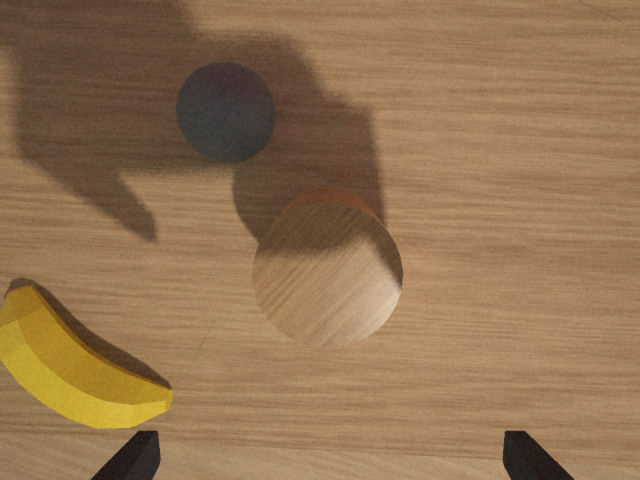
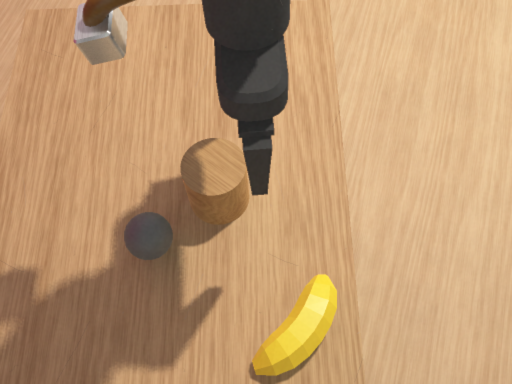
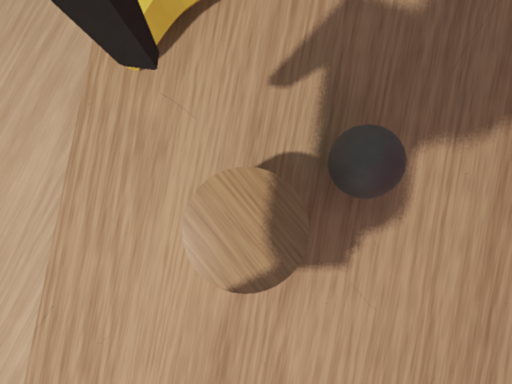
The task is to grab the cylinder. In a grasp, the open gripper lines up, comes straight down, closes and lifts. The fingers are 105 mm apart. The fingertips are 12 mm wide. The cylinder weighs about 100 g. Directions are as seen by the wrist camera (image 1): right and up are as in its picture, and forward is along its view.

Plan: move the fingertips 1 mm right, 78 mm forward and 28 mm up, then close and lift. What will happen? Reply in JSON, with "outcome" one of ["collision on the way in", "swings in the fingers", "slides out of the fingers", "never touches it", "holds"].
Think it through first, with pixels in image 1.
Open fingertips: (220, 312) and (435, 310)
Their height above the table: 28 mm
Way in: clear.
The fingers overlap it by 35 mm from their tips.
They meet a corner or a slope.
That's too steep for friction to hold.
Answer: {"outcome": "slides out of the fingers"}

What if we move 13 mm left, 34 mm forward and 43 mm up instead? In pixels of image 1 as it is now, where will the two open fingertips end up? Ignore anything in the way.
(159, 292) and (432, 291)

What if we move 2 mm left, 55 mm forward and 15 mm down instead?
(201, 419) and (443, 419)

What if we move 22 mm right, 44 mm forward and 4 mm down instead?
(252, 402) and (510, 402)

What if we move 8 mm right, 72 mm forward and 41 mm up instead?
(232, 287) and (455, 285)

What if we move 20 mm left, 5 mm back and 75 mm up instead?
(86, 198) and (442, 194)

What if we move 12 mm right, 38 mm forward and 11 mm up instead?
(224, 370) and (491, 370)
